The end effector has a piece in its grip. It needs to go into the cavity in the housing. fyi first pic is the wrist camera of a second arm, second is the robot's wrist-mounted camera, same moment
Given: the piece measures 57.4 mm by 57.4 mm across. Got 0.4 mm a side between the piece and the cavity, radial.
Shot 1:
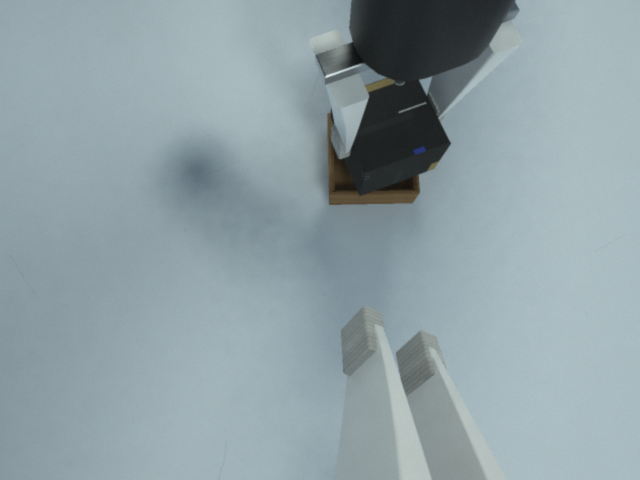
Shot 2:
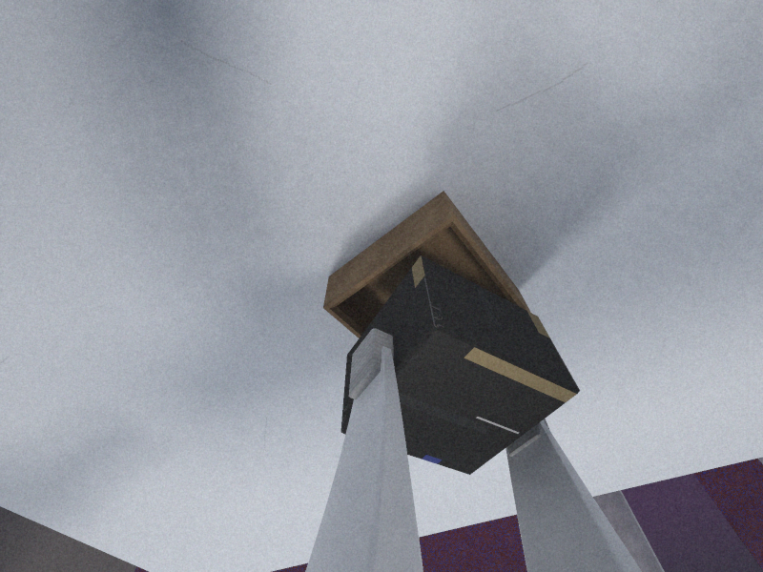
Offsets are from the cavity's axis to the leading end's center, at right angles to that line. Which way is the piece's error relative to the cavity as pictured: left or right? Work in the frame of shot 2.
Right
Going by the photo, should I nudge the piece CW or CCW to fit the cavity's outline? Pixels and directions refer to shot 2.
Nudge it 20° CW.
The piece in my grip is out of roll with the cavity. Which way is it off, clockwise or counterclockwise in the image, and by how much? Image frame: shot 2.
Counterclockwise, by 20°.
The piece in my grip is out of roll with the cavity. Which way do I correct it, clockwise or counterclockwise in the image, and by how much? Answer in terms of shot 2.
Clockwise, by 20°.
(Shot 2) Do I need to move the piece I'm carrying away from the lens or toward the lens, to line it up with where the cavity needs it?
I need to move it toward the lens.
